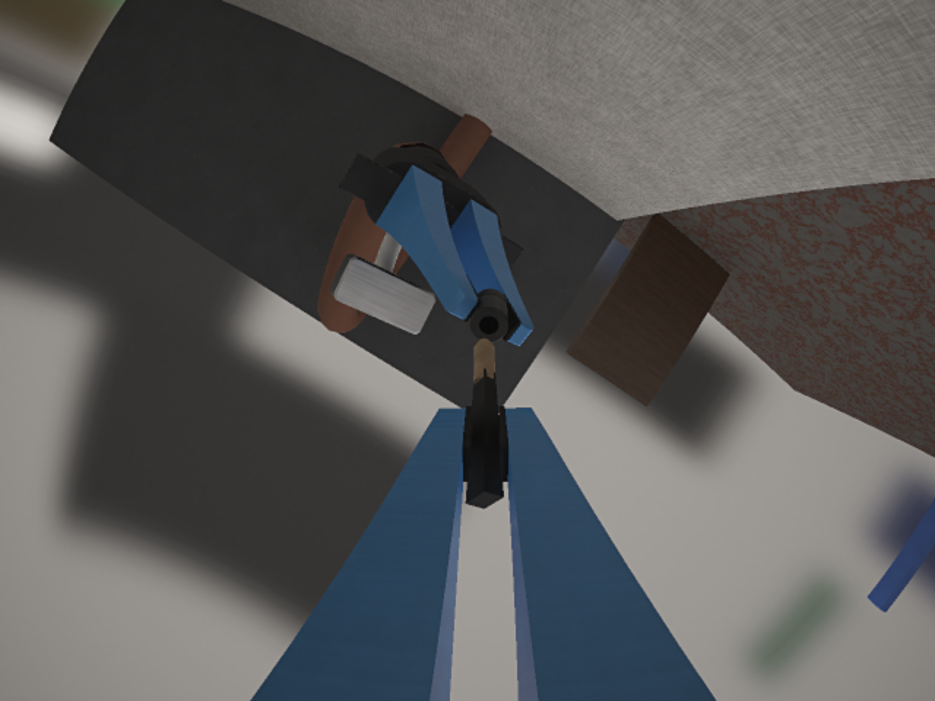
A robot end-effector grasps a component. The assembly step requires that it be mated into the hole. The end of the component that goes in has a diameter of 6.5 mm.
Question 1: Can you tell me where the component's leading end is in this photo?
(484, 342)

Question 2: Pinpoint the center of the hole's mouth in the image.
(489, 325)

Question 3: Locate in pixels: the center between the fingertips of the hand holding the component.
(485, 421)

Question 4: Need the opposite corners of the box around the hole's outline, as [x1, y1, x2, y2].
[479, 315, 498, 334]

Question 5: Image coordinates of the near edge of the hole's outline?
(489, 315)

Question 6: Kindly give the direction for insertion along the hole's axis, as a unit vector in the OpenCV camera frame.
[0.06, -0.40, 0.91]

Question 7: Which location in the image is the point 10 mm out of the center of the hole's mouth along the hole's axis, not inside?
(488, 335)

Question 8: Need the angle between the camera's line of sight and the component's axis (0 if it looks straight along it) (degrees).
45

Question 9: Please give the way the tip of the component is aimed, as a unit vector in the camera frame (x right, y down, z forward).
[0.02, -0.72, 0.69]

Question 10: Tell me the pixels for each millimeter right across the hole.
2.8

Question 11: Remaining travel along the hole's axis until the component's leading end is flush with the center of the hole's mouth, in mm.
15 mm

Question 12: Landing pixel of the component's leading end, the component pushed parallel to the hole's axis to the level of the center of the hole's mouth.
(485, 326)

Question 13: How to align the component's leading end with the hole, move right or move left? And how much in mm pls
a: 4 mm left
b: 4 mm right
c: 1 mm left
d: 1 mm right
d

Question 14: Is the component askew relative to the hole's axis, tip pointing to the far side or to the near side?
near side

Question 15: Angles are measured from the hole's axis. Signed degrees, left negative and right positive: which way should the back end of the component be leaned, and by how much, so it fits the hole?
-3°

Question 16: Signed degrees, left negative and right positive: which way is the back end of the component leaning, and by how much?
+3°
